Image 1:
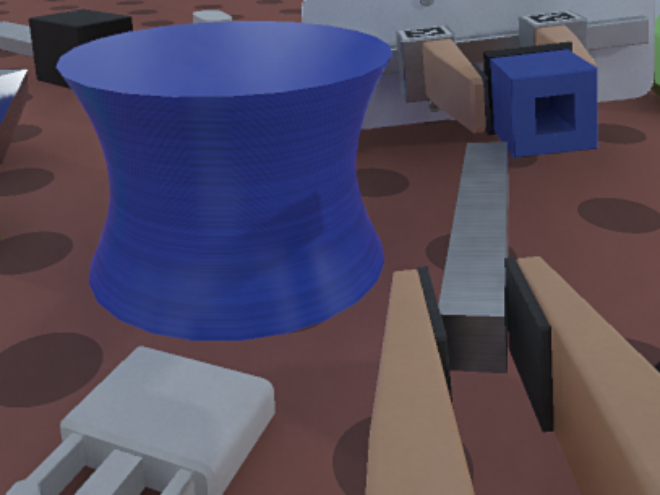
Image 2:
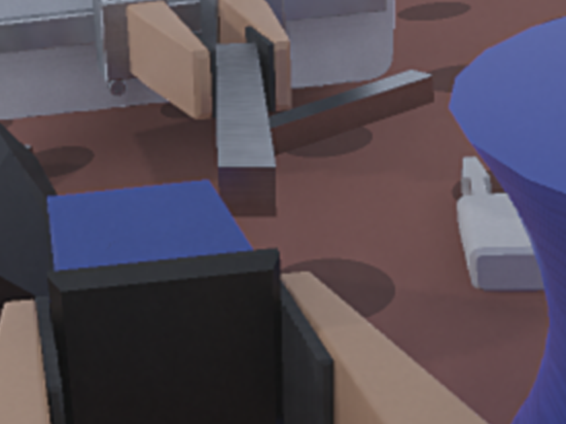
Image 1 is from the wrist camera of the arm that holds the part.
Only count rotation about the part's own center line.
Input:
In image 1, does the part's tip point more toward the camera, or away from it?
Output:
away
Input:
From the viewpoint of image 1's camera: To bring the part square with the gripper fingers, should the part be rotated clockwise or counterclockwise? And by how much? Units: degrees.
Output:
0°
